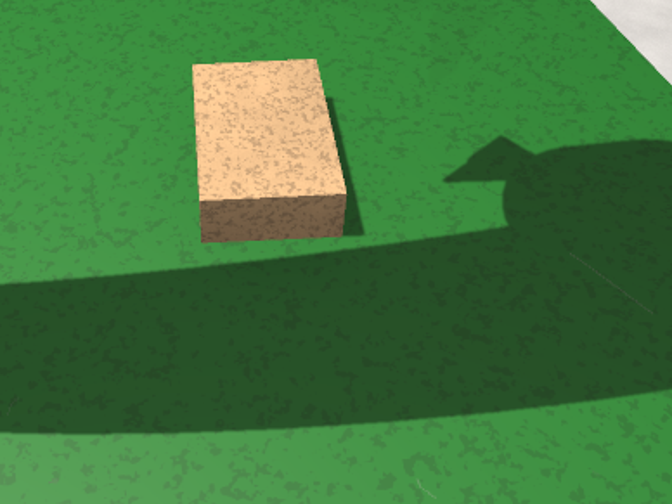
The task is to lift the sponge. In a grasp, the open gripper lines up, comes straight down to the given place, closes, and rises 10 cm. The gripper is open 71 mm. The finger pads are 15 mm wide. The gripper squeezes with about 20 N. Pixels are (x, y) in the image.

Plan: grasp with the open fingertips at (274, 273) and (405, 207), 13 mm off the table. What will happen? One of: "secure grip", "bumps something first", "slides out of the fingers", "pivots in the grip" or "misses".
misses
